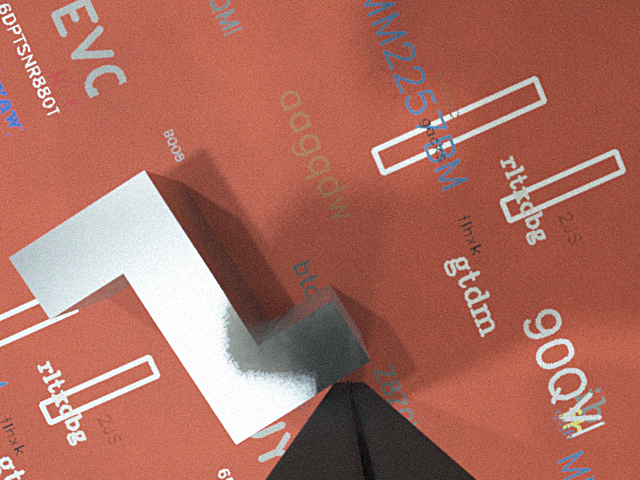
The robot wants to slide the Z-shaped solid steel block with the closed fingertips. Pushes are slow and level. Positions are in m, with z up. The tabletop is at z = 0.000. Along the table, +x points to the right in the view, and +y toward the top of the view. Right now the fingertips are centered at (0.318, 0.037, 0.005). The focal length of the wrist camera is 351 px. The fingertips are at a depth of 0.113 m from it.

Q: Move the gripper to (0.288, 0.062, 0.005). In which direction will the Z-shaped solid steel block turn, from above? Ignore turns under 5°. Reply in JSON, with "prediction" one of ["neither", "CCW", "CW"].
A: {"prediction": "neither"}
